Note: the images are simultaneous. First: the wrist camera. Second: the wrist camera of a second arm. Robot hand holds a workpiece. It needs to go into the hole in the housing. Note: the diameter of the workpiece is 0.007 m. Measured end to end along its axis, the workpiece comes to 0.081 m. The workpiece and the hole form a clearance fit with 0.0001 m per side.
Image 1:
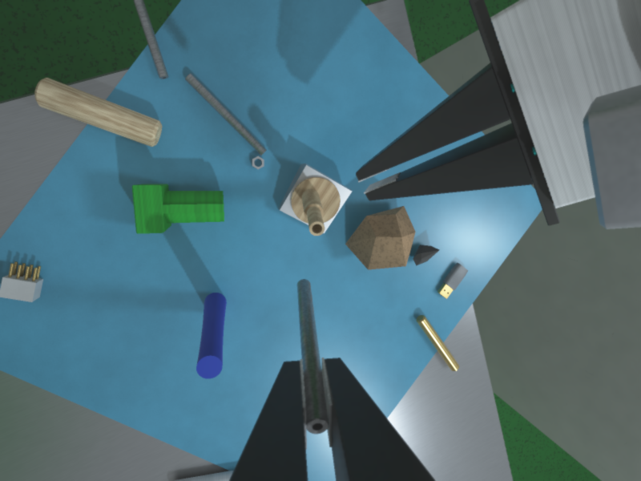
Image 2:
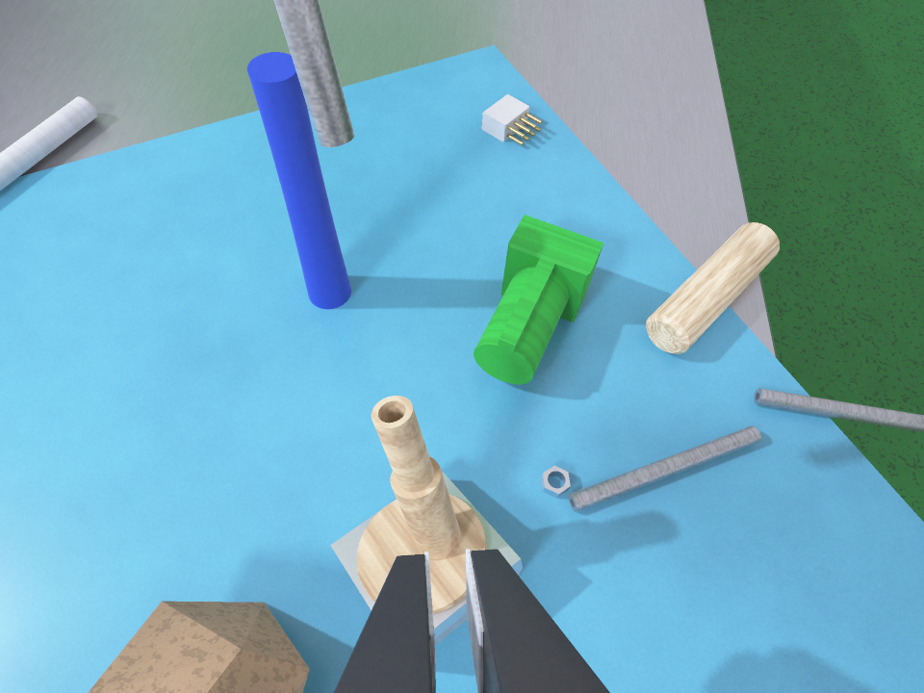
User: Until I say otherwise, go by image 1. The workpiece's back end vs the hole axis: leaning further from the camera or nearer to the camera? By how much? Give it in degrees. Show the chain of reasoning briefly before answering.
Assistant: Leading end at (303, 284)
50 mm back along its center line: (310, 354)
If it were straight, that would be at (310, 357)
The difference has a component of 2.6 px nearer to the camera
At about 1.92 px/mm, that's 2.6 / 1.92 = 1.4 mm
Its back end leans asin(1.4 / 50) = 2° that way, so its leading end points further from the camera
So: 2 deg nearer
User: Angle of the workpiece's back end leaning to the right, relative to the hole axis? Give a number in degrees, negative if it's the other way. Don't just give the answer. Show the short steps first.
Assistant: Leading end at (303, 284)
50 mm back along its center line: (310, 354)
If it were straight, that would be at (310, 357)
The difference has a component of 0.5 px to the right
At about 2.59 px/mm, that's 0.5 / 2.59 = 0.2 mm
Its back end leans asin(0.2 / 50) = 0° that way
So: 0
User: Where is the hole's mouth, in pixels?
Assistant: (317, 228)
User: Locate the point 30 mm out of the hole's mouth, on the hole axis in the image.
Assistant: (321, 249)
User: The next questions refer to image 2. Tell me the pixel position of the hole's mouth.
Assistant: (392, 411)
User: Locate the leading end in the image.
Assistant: (336, 138)
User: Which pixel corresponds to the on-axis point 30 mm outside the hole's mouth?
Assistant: (359, 323)
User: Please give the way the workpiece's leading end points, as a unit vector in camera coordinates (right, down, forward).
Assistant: [0.13, 0.71, 0.69]
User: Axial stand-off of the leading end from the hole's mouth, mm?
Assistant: 66.3 mm
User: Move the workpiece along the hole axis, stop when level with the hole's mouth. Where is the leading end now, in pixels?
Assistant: (411, 375)
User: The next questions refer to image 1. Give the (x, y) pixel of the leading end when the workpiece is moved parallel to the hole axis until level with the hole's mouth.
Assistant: (298, 230)
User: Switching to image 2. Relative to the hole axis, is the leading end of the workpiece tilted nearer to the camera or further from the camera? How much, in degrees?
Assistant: 1 deg further
